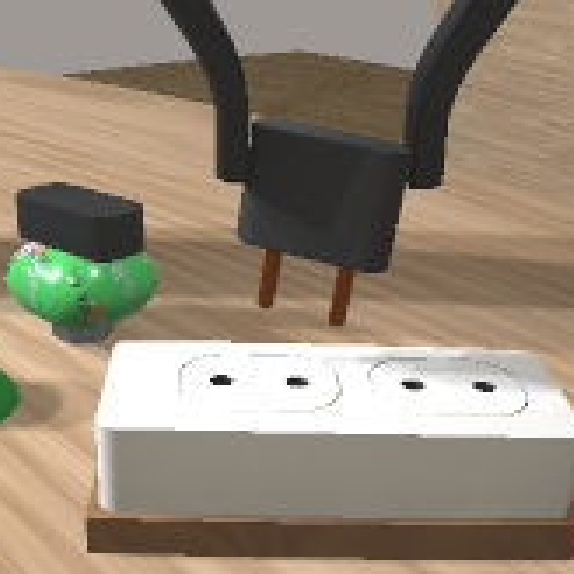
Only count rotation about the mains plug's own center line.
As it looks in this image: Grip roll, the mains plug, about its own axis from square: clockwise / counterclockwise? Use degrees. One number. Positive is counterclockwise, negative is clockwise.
-16

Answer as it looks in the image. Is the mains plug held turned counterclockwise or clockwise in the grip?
clockwise

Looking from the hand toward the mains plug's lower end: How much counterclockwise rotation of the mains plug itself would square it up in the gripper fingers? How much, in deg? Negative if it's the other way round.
16
